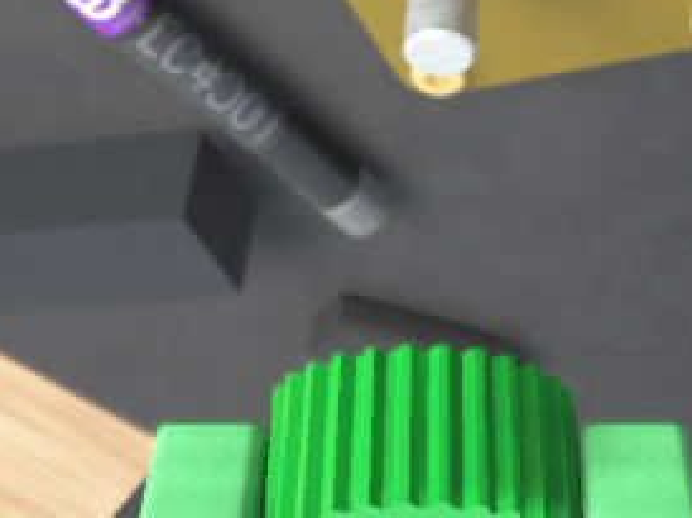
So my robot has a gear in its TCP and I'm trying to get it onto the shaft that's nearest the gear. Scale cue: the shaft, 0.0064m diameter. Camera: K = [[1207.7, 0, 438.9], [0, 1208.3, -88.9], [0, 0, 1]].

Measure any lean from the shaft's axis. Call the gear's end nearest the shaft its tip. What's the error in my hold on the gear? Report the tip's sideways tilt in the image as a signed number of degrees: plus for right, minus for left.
-3.0°
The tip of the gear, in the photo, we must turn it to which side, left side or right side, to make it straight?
right
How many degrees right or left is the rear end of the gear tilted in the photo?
3.0° right.
